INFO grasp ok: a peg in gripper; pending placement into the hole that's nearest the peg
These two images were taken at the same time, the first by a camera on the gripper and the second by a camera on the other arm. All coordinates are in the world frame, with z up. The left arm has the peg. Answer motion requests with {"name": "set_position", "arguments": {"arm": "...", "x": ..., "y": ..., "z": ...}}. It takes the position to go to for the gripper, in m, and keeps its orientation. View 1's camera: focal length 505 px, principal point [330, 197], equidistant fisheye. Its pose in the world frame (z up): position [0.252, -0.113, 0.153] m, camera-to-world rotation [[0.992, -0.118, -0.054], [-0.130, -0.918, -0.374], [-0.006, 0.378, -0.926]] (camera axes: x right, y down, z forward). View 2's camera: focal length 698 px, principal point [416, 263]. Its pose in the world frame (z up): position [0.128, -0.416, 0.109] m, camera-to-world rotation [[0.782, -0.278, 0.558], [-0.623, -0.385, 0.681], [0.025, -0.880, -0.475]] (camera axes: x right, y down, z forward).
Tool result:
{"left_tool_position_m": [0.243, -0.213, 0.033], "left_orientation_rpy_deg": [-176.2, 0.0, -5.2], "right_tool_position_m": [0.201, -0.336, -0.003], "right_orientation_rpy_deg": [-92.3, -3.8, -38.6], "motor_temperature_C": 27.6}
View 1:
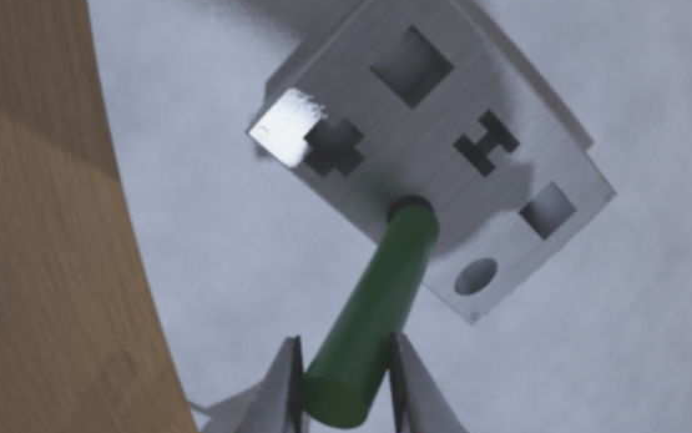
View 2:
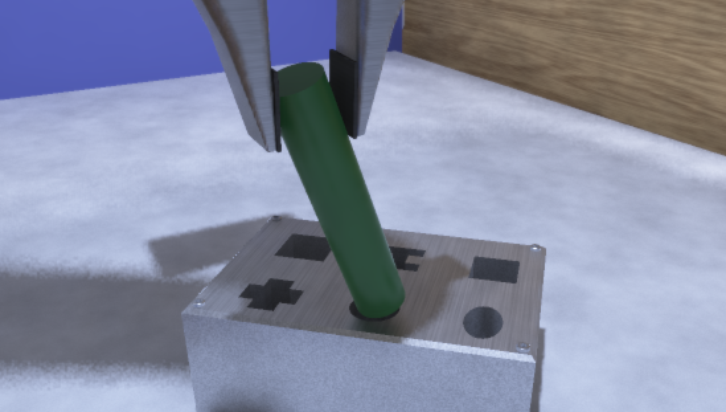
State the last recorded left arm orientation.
[-176.2, 0.0, -5.2]

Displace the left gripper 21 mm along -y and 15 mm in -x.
{"name": "set_position", "arguments": {"arm": "left", "x": 0.228, "y": -0.234, "z": 0.033}}

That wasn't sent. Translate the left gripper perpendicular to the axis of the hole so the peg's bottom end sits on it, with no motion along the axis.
{"name": "set_position", "arguments": {"arm": "left", "x": 0.242, "y": -0.210, "z": 0.033}}
